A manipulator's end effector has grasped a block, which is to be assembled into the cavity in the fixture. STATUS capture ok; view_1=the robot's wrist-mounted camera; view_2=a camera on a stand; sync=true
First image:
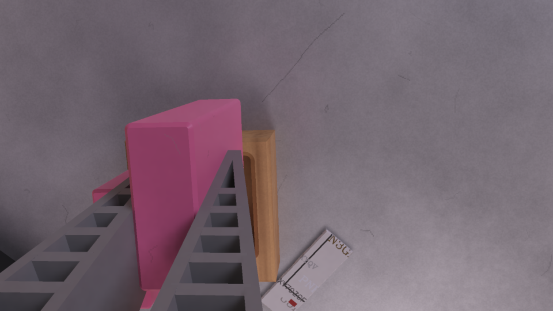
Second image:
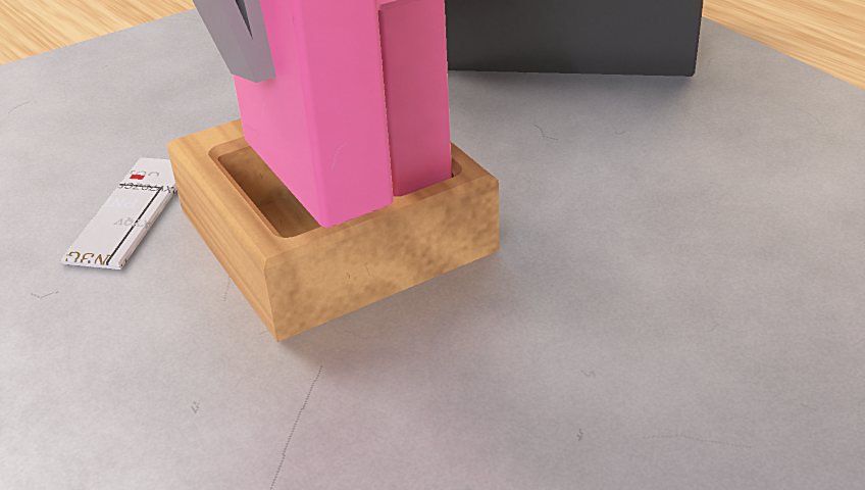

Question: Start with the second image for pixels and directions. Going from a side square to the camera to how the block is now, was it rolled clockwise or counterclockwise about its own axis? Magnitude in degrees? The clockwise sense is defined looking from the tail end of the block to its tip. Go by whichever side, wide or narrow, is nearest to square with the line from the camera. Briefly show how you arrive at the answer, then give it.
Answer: Across its tip, its midline runs from [285, 182] to [345, 161]
Square to the camera, that would run from [282, 175] to [349, 167]
So it's rolled about 21° counterclockwise
=> 21° counterclockwise
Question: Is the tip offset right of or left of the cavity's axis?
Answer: right
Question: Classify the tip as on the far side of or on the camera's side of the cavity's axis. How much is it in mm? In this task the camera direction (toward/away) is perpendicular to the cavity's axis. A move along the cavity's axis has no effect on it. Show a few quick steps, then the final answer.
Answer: The second image: tip at [315, 171], cavity at [280, 178]
The first image: tip at [221, 155], cavity at [231, 207]
Let g be the gap along the axis, d the offset away from the second image's camera, and s the offset to the right in the second image
s ≈ 8.2 mm
In the second image it looks 0.3 mm out along the axis: 0.84 g + 0.54 d - 0.01 s = 0.3
In the first image it looks -14.8 mm out along the axis: 0.35 g + 0.91 d + 0.2 s = -14.8
Solving: g = 16.0 mm, d = -24.2 mm
=> 24.2 mm to the camera's side
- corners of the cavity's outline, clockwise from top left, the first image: [207, 157], [249, 156], [254, 255], [214, 255]
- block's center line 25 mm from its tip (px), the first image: [206, 170]
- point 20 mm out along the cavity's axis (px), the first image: [221, 223]
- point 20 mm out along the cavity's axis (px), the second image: [268, 105]
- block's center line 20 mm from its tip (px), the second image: [304, 89]
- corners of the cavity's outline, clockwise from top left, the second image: [213, 150], [276, 129], [353, 209], [284, 234]
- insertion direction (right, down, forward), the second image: [0.04, 0.79, 0.61]
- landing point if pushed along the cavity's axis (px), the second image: [324, 231]
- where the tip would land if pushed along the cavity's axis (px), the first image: [229, 147]
